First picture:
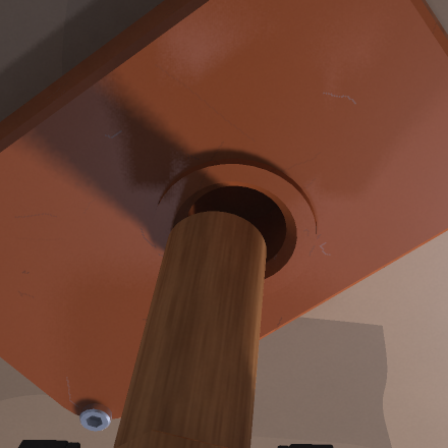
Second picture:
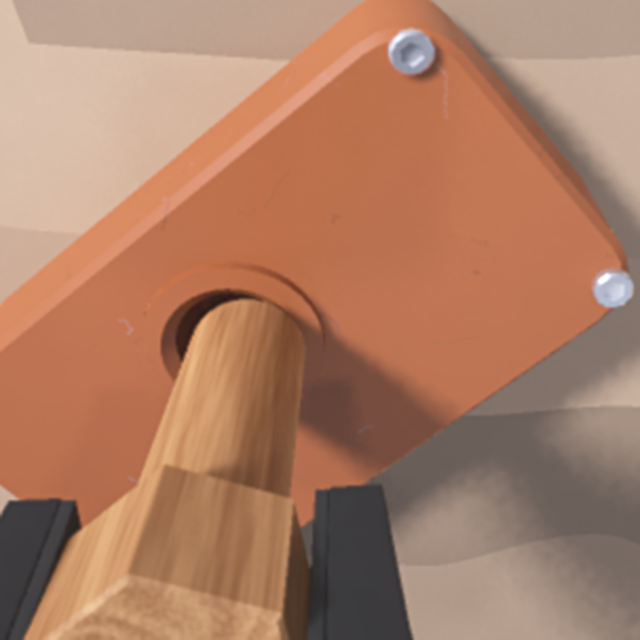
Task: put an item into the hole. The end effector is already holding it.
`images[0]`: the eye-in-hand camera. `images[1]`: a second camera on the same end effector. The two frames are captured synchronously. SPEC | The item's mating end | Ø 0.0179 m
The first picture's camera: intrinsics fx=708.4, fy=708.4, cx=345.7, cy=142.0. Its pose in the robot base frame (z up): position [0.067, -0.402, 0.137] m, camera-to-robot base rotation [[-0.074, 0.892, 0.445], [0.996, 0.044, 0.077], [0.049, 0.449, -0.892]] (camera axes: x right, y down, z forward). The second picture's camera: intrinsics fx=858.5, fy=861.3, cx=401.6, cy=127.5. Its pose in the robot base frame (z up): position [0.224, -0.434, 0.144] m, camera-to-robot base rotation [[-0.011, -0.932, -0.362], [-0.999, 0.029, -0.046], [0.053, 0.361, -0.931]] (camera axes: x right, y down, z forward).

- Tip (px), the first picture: [216, 249]
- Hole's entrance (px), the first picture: [235, 235]
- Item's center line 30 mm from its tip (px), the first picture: [193, 388]
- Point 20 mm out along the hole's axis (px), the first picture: [223, 306]
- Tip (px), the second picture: [248, 351]
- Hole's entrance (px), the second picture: [231, 349]
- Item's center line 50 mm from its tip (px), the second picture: [189, 602]
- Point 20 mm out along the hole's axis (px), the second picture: [212, 436]
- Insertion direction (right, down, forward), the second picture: [-0.05, -0.36, 0.93]
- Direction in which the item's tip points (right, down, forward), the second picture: [-0.05, -0.25, 0.97]
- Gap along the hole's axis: 2.8 mm
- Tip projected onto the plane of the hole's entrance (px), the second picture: [250, 341]
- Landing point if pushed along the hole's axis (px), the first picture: [218, 241]
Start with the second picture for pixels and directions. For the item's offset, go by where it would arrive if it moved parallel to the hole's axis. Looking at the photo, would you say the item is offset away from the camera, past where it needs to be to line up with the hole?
No
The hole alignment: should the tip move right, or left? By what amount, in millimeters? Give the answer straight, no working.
Left, 2.6 mm
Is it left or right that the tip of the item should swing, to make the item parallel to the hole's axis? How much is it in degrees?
Left, 1°
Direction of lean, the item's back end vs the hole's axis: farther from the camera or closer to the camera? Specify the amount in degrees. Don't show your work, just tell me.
Closer, 6°
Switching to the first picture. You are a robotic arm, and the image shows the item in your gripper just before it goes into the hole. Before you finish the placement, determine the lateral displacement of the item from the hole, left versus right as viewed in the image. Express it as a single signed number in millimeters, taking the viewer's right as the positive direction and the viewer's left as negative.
-2.8 mm
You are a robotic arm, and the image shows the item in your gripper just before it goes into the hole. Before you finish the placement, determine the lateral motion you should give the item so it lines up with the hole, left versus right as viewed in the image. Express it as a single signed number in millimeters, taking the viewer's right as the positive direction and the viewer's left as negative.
+2.8 mm
